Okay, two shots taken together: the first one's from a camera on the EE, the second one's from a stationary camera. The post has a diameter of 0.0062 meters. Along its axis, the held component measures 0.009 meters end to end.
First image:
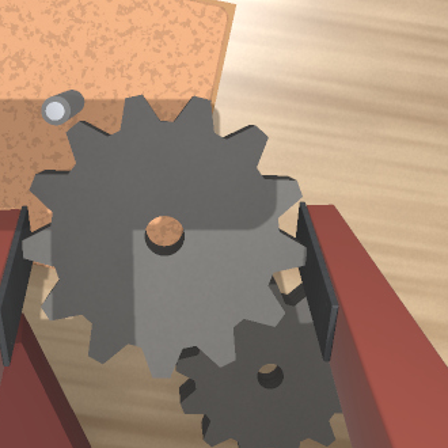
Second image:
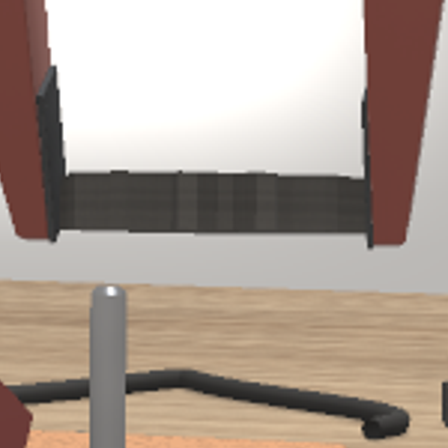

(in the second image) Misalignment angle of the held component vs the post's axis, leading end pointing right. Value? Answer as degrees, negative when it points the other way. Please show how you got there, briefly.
Leading end at (218, 232)
10 mm back along its center line: (219, 173)
If it were straight, that would be at (219, 173)
The difference has a component of 0.4 px right
At about 6.03 px/mm, that's 0.4 / 6.03 = 0.1 mm
Its tail end leans asin(0.1 / 10) = 1° that way, so its leading end points left
Answer: -1
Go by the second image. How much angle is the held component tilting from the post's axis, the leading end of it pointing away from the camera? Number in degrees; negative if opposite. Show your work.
If it were straight, the held component would be seen about 86° from end-on
It's seen about 91° from end-on
Its tail end leans 91 - 86 = 5° farther from the camera, so its leading end points closer to the camera
Answer: -5
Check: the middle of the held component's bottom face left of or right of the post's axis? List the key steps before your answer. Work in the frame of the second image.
Leading end at (218, 232), post at (108, 286)
Gap along the axis ≈ 11.4 mm
Pushed straight on, it lands at (217, 298)
Its miss has a component of 109.1 px right
Scale that way ≈ 5.94 px/mm
Offset = 109.1 / 5.94 = 18.4 mm
Answer: Right
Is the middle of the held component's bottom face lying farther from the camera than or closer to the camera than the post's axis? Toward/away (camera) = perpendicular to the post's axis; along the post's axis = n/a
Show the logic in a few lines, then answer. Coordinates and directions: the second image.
Leading end at (218, 232), post at (108, 286)
Gap along the axis ≈ 11.4 mm
Pushed straight on, it lands at (217, 298)
Its miss has a component of 12.6 px closer to the camera
Scale that way ≈ 0.49 px/mm
Offset = 12.6 / 0.49 = 25.7 mm
Answer: Closer
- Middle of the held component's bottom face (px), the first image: (164, 227)
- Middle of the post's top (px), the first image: (55, 111)
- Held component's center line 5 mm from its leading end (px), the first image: (164, 231)
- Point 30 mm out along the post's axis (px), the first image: (28, 125)
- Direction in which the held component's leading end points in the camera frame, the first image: [0.01, -0.01, 1.00]
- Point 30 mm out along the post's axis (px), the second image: (110, 116)
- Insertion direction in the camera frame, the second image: [-0.02, 1.00, 0.06]
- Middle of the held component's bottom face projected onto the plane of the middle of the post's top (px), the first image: (163, 214)
